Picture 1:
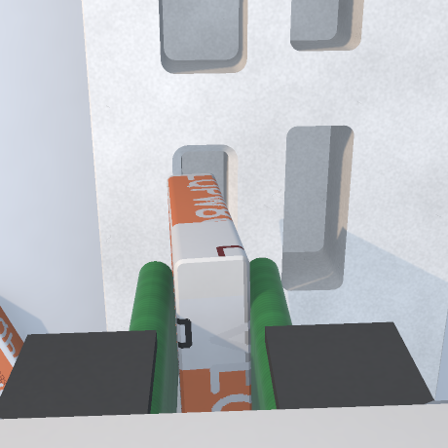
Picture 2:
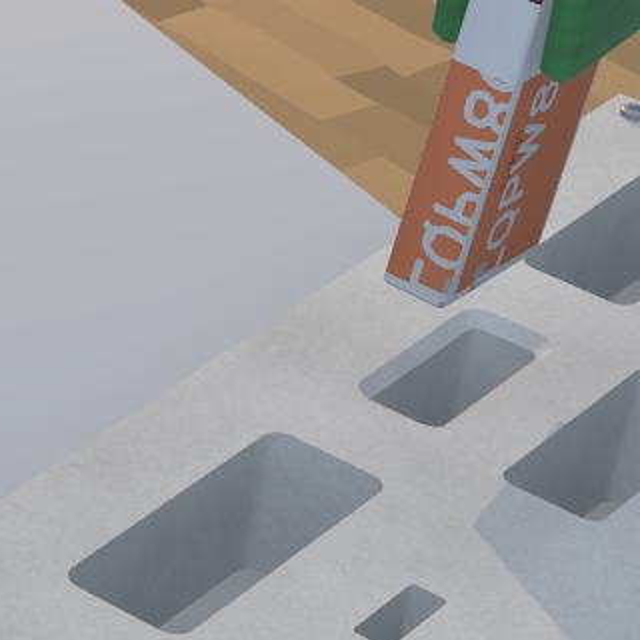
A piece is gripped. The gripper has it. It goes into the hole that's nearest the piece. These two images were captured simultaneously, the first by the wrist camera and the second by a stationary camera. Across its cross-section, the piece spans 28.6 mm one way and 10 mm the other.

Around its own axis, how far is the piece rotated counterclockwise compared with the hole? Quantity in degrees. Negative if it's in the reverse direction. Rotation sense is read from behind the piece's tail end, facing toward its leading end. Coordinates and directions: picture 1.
1
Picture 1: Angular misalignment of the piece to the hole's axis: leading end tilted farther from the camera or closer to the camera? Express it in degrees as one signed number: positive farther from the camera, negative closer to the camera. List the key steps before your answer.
If it were straight, the piece would be seen about 23° from end-on
It's seen about 19° from end-on
Its tail end leans 23 - 19 = 4° closer to the camera, so its leading end points farther from the camera
So: 4
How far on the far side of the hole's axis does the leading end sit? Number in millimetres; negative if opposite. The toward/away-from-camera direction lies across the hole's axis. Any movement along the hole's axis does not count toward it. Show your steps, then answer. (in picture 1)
Picture 1: leading end at [193, 239], hole at [205, 214]
Picture 2: leading end at [460, 265], hole at [456, 366]
Let g be the gap along the axis, d the offset away from picture 1's camera, and s the offset to the right in picture 1
s ≈ -3.0 mm
In picture 1 it looks 5.0 mm out along the axis: 0.36 g + 0.93 d + 0.03 s = 5.0
In picture 2 it looks 13.7 mm out along the axis: 0.86 g - 0.47 d - 0.18 s = 13.7
Solving: g = 15.1 mm, d = -0.4 mm
So: -0.4
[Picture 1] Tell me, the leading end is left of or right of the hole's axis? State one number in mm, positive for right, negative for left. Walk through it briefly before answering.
Leading end at [193, 239], hole at [205, 214]
Gap along the axis ≈ 15.1 mm
Pushed straight in, it lands at [192, 214]
Its miss has a component of 12.9 px left
Scale that way ≈ 4.27 px/mm
Offset = 12.9 / 4.27 = 3.0 mm
So: -3.0
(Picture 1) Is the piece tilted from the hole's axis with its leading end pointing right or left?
Left
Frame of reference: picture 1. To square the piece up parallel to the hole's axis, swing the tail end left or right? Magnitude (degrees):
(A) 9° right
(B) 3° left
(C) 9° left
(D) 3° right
B
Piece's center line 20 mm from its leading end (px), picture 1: [200, 274]
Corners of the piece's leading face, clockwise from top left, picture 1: [168, 176], [212, 174], [217, 298], [175, 301]
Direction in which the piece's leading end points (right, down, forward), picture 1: [-0.08, -0.28, 0.96]
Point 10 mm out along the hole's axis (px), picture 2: [471, 305]
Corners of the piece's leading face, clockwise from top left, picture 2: [383, 281], [479, 223], [535, 250], [440, 309]
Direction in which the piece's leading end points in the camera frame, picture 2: [-0.15, 0.82, 0.56]
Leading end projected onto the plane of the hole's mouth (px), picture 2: [438, 357]
